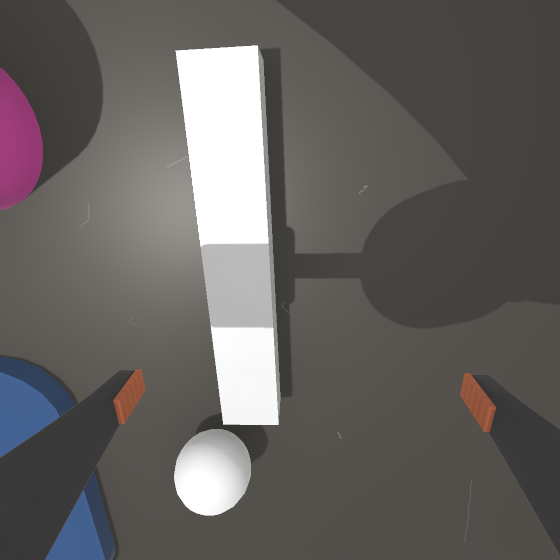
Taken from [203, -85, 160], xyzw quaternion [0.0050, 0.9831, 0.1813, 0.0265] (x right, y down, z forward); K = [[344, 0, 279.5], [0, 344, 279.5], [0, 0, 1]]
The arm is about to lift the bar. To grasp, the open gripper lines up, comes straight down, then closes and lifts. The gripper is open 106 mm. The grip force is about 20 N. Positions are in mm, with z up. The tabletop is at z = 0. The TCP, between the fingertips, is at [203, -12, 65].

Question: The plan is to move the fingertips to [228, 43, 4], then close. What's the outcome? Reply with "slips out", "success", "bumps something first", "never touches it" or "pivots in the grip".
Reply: success

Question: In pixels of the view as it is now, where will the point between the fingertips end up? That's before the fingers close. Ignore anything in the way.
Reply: [252, 393]

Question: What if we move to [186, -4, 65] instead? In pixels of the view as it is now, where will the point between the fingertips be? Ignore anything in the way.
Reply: [347, 401]

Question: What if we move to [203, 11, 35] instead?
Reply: [298, 380]

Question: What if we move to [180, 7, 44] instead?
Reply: [354, 388]

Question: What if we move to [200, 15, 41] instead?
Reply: [304, 398]

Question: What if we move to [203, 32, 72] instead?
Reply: [298, 494]

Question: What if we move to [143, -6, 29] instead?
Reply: [438, 343]

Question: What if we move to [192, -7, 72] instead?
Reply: [332, 409]
